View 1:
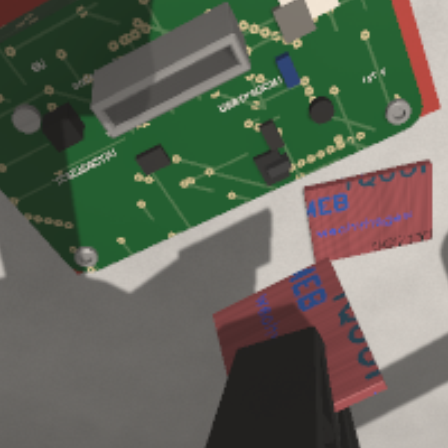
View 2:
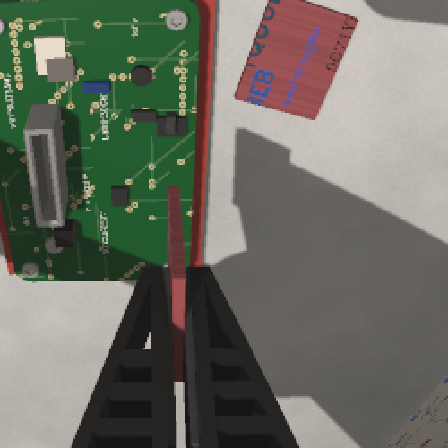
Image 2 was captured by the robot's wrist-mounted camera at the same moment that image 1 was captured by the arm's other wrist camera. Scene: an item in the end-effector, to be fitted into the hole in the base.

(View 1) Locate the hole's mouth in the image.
(170, 89)
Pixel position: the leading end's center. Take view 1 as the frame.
(271, 288)
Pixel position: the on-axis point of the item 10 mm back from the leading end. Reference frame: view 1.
(283, 324)
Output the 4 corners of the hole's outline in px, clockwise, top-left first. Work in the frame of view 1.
(103, 112), (229, 47), (238, 65), (115, 128)
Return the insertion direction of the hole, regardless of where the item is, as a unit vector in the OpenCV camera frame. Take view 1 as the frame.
[-0.13, -0.73, 0.67]
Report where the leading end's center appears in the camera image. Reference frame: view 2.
(172, 234)
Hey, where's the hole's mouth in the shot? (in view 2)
(44, 181)
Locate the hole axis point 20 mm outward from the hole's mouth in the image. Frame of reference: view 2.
(33, 230)
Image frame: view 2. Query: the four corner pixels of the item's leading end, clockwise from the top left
(168, 184), (178, 184), (176, 278), (167, 278)
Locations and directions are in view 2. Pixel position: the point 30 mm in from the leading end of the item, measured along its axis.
(177, 327)
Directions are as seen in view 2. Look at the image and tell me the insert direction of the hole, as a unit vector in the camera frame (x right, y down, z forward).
[-0.01, -0.69, 0.73]
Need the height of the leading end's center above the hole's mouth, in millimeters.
25.1 mm
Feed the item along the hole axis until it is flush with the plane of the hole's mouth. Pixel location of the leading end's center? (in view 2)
(169, 170)
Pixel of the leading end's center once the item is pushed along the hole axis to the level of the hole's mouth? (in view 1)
(256, 208)
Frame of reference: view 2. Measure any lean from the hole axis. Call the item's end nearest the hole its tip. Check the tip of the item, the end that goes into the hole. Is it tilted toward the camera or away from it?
Away from it
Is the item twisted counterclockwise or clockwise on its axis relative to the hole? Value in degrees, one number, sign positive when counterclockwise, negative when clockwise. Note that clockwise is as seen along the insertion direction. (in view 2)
0.0
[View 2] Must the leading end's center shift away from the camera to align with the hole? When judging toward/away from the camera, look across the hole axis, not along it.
Yes
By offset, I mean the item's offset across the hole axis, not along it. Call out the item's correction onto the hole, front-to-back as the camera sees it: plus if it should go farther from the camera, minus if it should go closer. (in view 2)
+6.3 mm
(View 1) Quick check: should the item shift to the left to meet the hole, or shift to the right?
It should shift to the left.
